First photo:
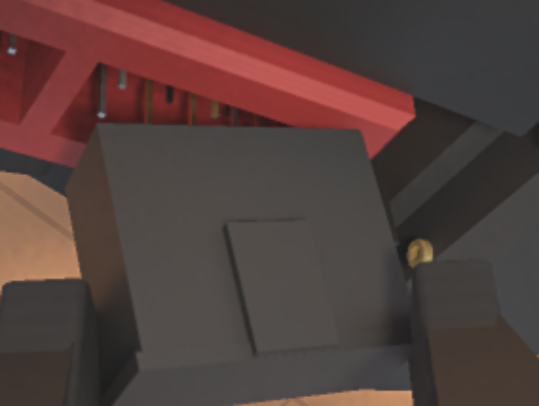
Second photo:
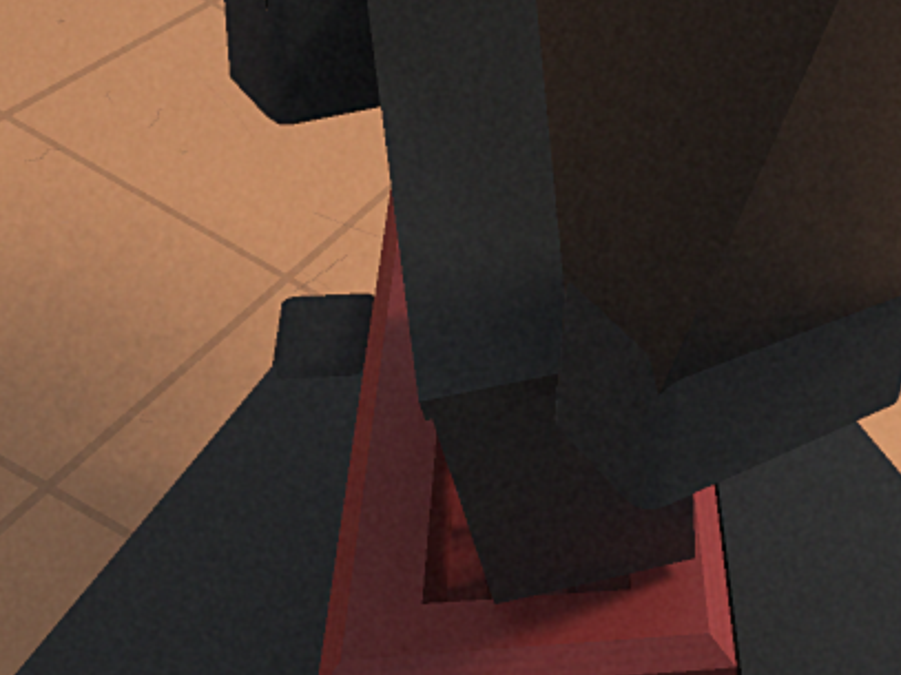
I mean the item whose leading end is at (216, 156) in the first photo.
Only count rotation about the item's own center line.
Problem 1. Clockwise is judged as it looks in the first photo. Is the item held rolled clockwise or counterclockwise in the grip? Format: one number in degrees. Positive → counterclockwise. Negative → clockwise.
-25
